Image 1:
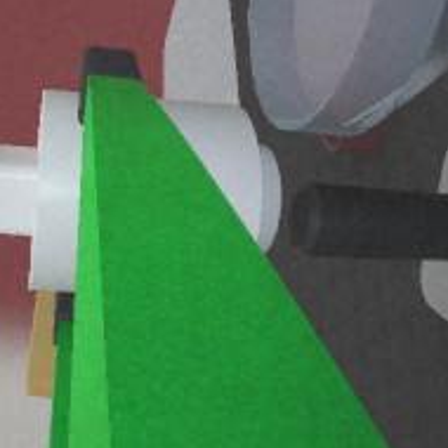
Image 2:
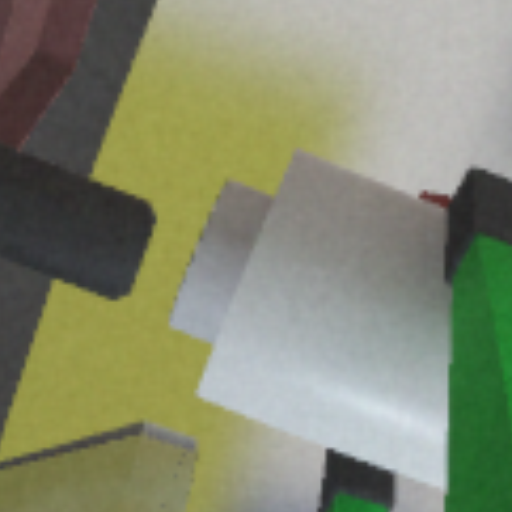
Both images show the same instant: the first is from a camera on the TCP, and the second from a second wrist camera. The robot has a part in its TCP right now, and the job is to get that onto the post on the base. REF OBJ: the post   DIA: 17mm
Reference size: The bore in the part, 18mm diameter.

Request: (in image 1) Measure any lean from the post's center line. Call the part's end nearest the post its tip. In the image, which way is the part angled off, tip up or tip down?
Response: Tip up
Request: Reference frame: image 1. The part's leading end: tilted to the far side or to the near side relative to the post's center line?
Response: Far side
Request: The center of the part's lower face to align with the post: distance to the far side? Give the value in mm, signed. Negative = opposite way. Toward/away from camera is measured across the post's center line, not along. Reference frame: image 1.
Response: -5.8
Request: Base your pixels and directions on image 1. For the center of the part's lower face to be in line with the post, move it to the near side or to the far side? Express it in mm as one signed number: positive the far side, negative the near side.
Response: -5.8
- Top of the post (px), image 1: (298, 218)
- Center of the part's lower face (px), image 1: (259, 201)
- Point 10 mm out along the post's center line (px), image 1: (257, 215)
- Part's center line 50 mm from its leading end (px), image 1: (44, 189)
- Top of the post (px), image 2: (143, 255)
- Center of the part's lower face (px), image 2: (198, 251)
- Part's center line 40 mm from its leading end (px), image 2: (423, 342)
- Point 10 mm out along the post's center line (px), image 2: (202, 277)
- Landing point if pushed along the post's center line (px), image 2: (152, 234)
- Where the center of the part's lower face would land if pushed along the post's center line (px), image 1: (291, 203)
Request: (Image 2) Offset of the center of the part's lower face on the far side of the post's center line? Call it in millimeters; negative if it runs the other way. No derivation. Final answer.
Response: 5.6
